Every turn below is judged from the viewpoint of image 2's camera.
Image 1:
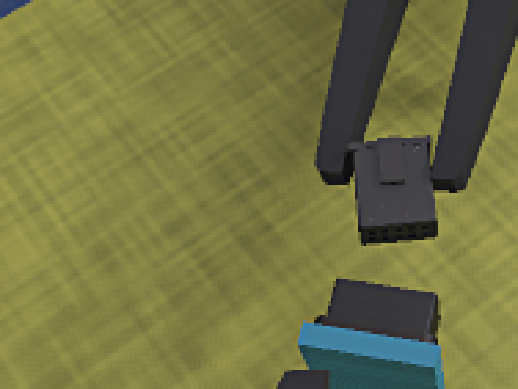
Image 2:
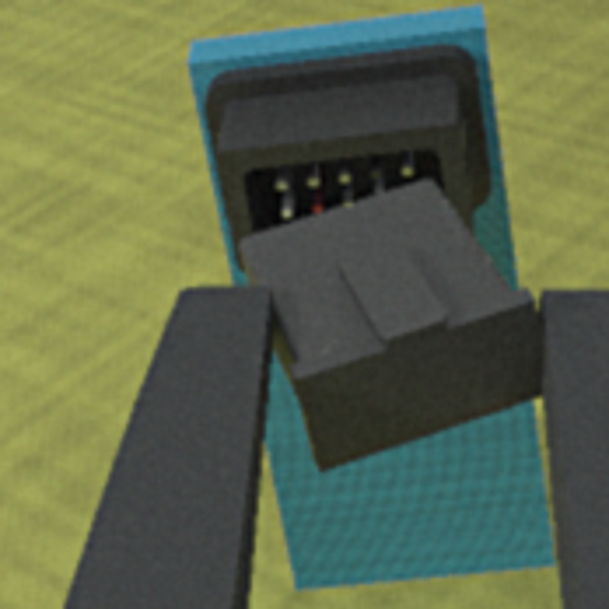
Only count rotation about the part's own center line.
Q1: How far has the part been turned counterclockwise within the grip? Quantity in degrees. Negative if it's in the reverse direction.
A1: 11
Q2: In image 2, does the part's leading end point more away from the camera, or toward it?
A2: away
